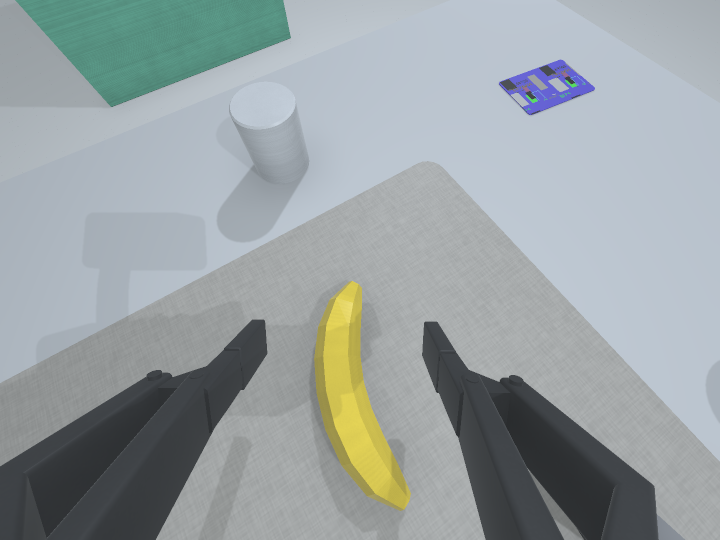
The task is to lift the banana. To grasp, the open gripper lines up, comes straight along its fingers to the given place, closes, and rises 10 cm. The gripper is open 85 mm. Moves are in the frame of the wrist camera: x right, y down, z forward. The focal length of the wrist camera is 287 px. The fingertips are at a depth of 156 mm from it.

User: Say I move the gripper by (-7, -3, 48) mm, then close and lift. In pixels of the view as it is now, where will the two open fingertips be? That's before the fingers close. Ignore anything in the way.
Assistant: (279, 317) and (398, 319)

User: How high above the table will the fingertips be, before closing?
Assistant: 8 mm

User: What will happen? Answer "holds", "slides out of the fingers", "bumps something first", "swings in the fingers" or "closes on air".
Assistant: holds
